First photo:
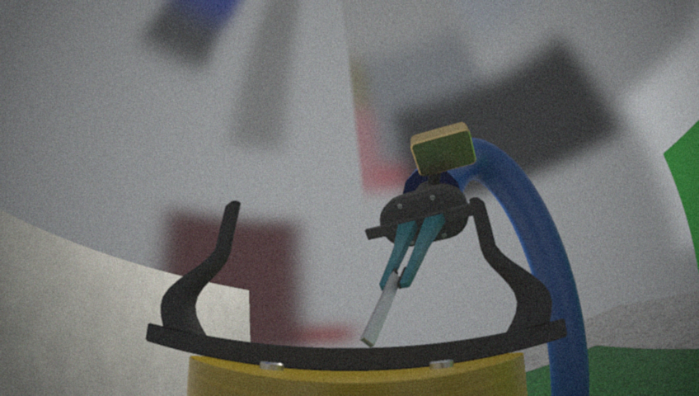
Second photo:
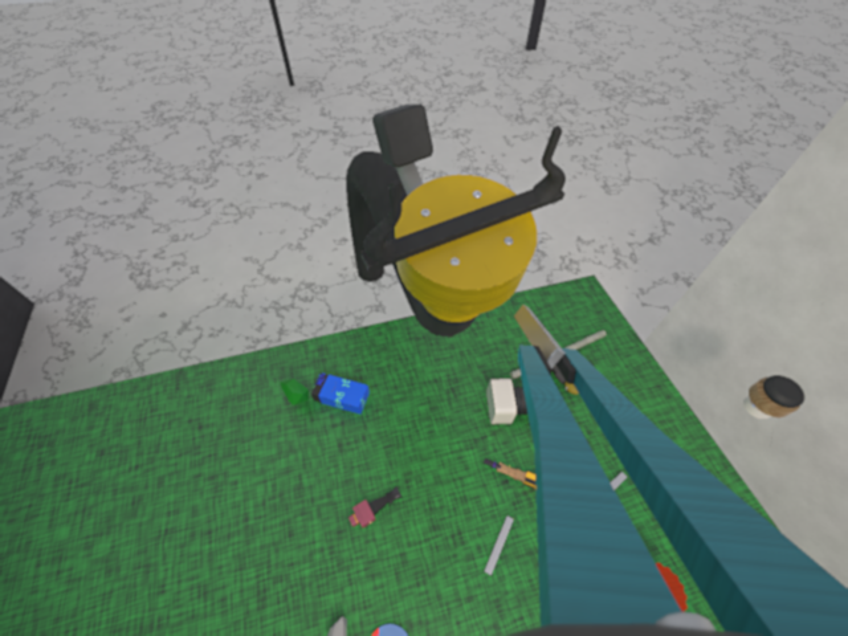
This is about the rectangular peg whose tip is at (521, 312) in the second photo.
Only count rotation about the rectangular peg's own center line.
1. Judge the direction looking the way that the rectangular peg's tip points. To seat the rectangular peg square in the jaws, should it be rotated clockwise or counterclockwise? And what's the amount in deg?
31° counterclockwise
